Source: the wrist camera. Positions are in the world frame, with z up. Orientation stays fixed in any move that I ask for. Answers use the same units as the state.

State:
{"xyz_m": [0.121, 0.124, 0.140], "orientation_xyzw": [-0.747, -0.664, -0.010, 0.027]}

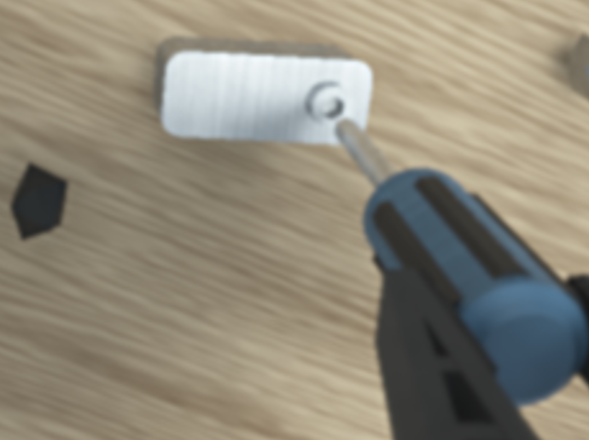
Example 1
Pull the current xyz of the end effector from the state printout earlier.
[0.121, 0.124, 0.140]
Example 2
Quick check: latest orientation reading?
[-0.747, -0.664, -0.010, 0.027]
